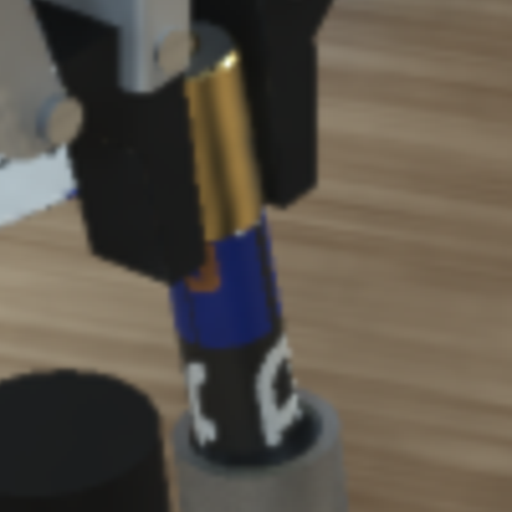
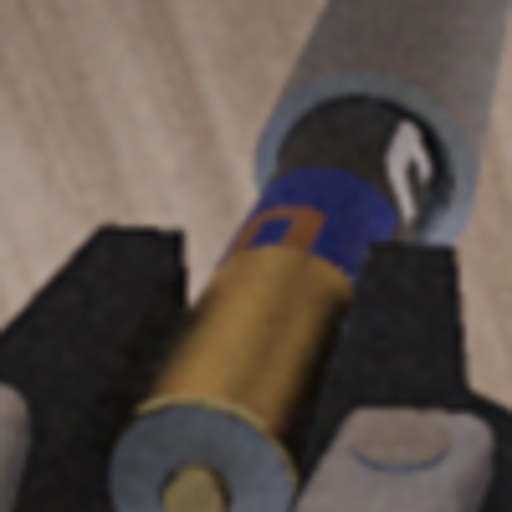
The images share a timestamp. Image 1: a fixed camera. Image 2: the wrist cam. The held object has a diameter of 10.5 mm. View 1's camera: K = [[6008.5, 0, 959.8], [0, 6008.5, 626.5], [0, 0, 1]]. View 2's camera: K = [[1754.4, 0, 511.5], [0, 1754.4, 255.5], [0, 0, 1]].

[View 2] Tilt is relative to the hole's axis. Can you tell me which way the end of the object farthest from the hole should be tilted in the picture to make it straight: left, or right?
Right
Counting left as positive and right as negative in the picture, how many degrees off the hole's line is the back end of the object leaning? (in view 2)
3°
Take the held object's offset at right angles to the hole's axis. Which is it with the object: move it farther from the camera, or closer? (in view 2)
Move it farther from the camera, 1 mm.
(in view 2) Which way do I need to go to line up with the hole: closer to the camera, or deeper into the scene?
Deeper into the scene.
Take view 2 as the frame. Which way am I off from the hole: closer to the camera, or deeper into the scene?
Closer to the camera.
